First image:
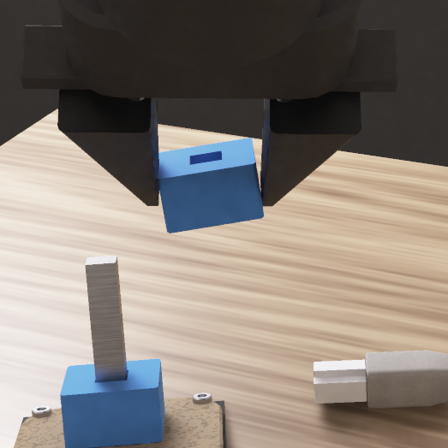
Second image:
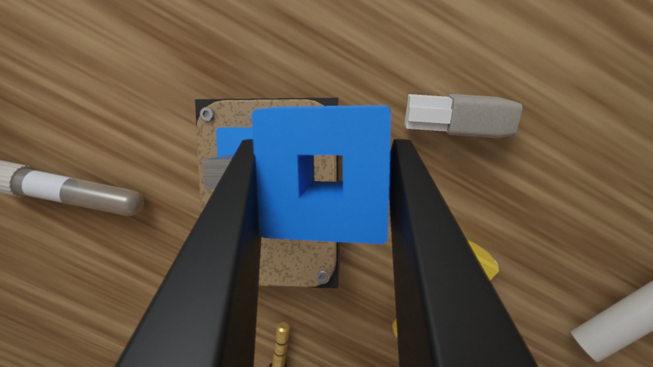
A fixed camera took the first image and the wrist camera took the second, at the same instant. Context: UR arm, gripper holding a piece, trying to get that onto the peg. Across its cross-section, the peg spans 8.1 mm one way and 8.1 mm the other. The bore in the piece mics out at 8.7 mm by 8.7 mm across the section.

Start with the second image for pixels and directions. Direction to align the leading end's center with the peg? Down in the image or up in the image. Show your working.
Leading end at [332, 163], peg at [218, 174]
Gap along the axis ≈ 10.1 mm
Pushed straight on, it lands at [335, 159]
Its miss has a component of 15.7 px up in the image
Scale that way ≈ 3.77 px/mm
Offset = 15.7 / 3.77 = 4.2 mm
Answer: Down
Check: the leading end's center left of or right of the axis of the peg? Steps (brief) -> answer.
Leading end at [332, 163], peg at [218, 174]
Gap along the axis ≈ 10.1 mm
Pushed straight on, it lands at [335, 159]
Its miss has a component of 117.2 px right
Scale that way ≈ 3.73 px/mm
Offset = 117.2 / 3.73 = 31.4 mm
Answer: Right
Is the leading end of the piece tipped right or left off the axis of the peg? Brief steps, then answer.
Leading end at [332, 163]
10 mm back along its center line: [325, 171]
If it were straight, that would be at [329, 167]
The difference has a component of 4.3 px left
At about 4.86 px/mm, that's 4.3 / 4.86 = 0.9 mm
Its rear end leans asin(0.9 / 10) = 5° that way, so its leading end points right
Answer: Right
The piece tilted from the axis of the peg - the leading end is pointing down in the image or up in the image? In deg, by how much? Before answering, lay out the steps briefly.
Leading end at [332, 163]
10 mm back along its center line: [325, 171]
If it were straight, that would be at [329, 167]
The difference has a component of 4.8 px down in the image
At about 4.85 px/mm, that's 4.8 / 4.85 = 1.0 mm
Its rear end leans asin(1.0 / 10) = 6° that way, so its leading end points up in the image
Answer: Up, 6 degrees
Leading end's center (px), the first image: [215, 211]
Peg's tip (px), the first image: [101, 260]
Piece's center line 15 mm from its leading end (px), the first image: [206, 159]
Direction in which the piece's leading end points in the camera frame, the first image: [0.15, 0.95, 0.27]
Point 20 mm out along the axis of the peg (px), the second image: [182, 185]
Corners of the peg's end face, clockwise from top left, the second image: [202, 159], [232, 159], [233, 189], [204, 189]
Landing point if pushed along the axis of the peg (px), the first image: [217, 247]
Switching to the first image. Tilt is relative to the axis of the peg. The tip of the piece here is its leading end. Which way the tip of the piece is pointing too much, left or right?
It points too much to the right.
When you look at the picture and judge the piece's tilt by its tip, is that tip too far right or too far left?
The tip is too far right.
